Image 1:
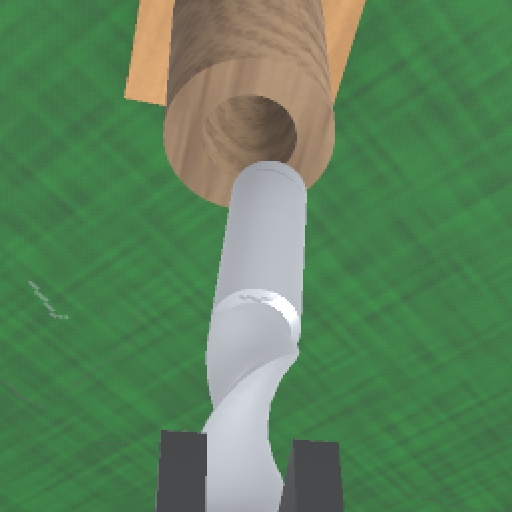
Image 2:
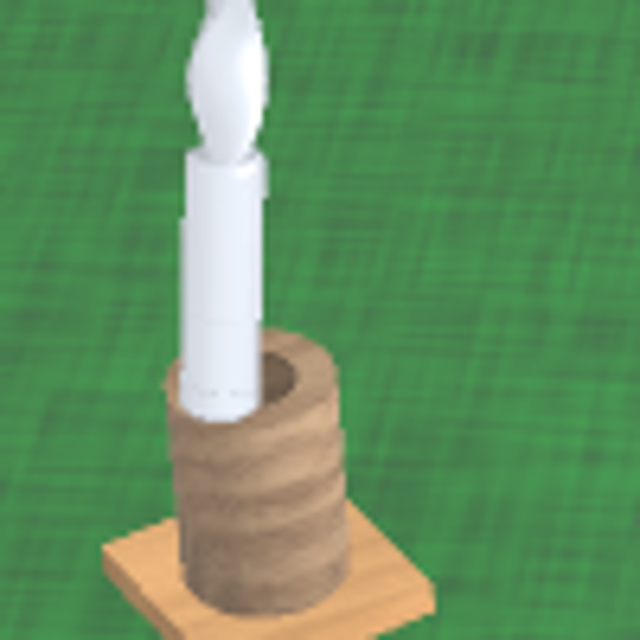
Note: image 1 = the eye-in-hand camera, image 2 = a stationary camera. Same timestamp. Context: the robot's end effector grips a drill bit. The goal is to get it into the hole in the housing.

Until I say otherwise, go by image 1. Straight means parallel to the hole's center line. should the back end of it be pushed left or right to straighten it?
right
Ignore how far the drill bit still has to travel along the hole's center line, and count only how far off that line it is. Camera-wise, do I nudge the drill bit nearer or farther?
nearer
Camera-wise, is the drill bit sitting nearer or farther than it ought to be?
farther
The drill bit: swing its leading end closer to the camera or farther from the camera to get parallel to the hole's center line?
Closer
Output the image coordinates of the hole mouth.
(249, 138)
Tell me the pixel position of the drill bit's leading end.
(269, 192)
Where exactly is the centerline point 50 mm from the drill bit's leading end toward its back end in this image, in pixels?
(245, 423)
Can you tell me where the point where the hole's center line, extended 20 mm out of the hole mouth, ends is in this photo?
(250, 238)
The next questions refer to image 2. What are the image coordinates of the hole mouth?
(250, 379)
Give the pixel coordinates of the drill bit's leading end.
(219, 408)
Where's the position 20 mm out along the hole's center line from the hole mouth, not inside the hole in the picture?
(239, 246)
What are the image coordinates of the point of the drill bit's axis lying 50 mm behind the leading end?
(228, 31)
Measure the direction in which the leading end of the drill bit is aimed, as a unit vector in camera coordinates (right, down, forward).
[-0.04, 0.92, 0.38]
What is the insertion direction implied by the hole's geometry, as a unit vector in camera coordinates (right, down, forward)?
[0.05, 0.84, 0.53]
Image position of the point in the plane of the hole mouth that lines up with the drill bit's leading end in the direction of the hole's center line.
(219, 414)
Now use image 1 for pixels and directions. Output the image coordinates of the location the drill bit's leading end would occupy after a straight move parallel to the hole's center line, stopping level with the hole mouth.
(269, 188)
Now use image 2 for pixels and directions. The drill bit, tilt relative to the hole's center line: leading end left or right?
Left
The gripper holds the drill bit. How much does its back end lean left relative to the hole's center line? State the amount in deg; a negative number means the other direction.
-6
